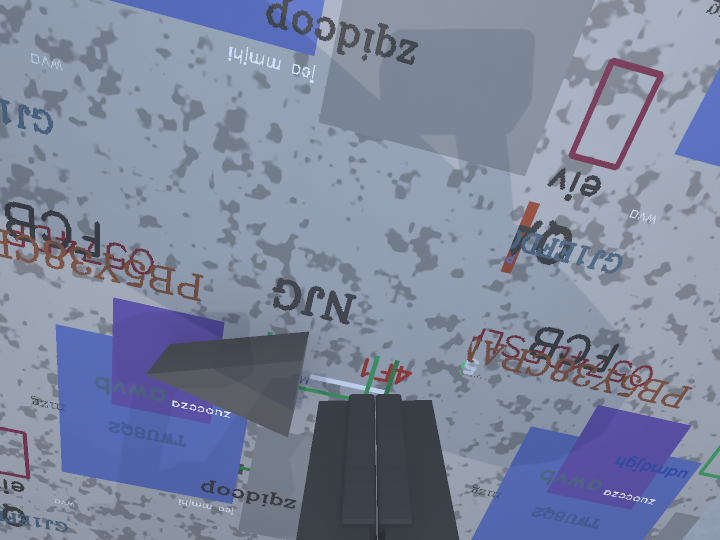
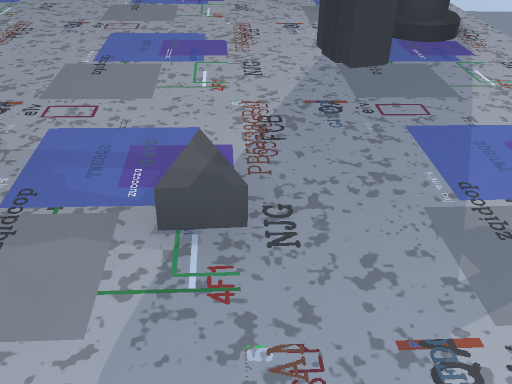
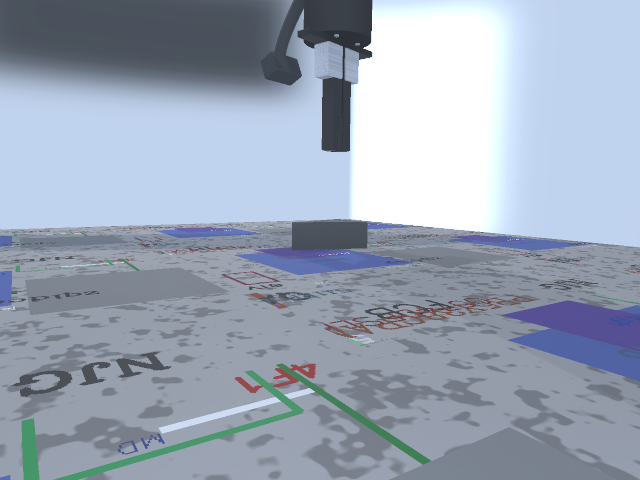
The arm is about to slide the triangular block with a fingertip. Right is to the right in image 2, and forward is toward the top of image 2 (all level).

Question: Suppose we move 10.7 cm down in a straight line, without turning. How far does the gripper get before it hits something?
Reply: About 9.2 cm
